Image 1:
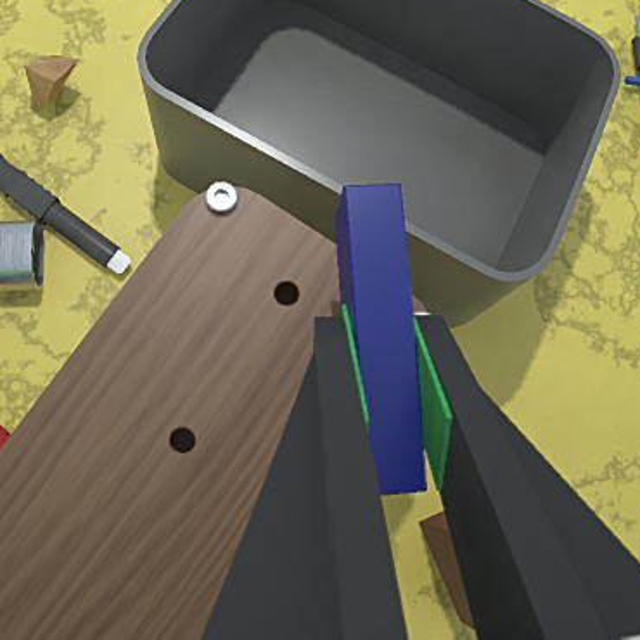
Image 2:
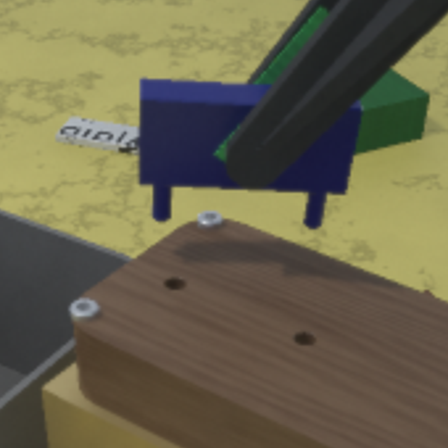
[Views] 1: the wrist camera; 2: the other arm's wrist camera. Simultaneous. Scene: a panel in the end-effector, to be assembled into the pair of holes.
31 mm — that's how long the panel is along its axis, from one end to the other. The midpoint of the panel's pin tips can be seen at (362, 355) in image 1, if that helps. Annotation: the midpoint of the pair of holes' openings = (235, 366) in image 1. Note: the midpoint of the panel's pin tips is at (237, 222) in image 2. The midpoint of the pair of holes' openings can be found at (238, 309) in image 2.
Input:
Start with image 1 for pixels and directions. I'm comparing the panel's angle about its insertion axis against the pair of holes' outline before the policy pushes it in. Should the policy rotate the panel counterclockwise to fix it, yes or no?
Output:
No.

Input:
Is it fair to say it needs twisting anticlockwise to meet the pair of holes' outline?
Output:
No

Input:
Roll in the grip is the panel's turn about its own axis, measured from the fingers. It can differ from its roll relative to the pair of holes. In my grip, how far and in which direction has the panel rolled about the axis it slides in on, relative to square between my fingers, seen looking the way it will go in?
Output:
3° counterclockwise

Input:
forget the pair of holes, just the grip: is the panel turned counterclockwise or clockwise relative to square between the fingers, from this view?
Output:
counterclockwise

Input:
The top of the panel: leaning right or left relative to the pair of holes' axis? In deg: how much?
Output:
3 degrees left

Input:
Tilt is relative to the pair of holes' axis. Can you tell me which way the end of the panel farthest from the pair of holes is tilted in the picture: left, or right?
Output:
Left

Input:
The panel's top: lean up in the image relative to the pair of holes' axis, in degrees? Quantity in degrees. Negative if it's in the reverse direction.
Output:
-3

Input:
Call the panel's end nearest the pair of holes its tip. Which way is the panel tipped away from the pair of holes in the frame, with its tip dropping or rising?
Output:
rising
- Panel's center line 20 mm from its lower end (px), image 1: (376, 343)
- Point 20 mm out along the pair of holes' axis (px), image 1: (234, 350)
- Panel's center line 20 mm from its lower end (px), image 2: (245, 141)
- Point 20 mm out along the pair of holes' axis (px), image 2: (243, 229)
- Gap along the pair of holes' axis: 8 mm
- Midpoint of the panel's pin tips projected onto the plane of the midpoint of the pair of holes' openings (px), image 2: (235, 253)
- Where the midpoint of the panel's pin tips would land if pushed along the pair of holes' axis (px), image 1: (356, 361)

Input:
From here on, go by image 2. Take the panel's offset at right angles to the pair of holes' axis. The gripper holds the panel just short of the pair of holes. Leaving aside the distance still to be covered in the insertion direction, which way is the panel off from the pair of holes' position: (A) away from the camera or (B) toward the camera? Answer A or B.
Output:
A
